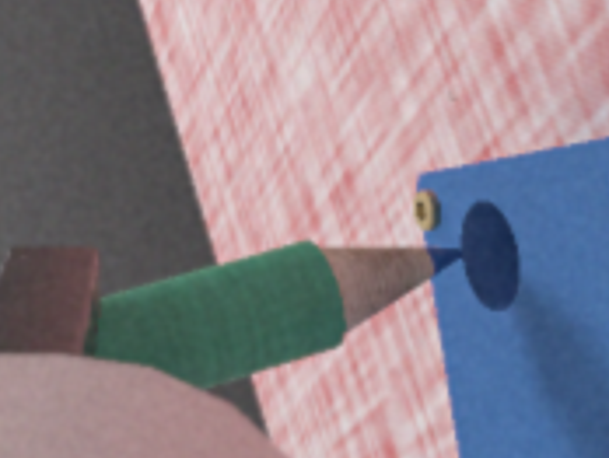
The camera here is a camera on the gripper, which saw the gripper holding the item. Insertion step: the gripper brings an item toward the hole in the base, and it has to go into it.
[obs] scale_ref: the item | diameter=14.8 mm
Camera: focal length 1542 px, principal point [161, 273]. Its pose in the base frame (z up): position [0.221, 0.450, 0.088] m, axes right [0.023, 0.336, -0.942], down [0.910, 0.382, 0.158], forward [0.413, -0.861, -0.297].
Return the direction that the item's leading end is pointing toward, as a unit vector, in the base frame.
[-0.12, 0.00, -0.99]
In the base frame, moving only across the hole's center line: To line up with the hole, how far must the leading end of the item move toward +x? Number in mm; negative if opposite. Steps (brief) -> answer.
Move toward the bottom of the picture ≈ 1.1 mm, along [0.89, 0.45, 0.00]
Move away from the viewer ≈ 0.0 mm, along [0.45, -0.89, 0.00]
x: 1.1 × 0.89 + 0.0 × 0.45 = 1.0 mm
Answer: 1.0
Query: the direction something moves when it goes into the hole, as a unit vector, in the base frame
[0.00, 0.00, -1.00]
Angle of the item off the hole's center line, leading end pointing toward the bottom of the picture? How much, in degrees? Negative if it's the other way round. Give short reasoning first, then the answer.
Leading end at [459, 253]
30 mm back along its center line: [253, 314]
If it were straight, that would be at [251, 289]
The difference has a component of 25.0 px toward the bottom of the picture
At about 7.78 px/mm, that's 25.0 / 7.78 = 3.2 mm
Its rear end leans asin(3.2 / 30) = 6° that way, so its leading end points toward the top of the picture
Answer: -6
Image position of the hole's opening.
[489, 256]
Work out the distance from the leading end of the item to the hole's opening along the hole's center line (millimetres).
4.4 mm
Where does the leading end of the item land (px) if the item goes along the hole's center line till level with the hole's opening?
[488, 248]
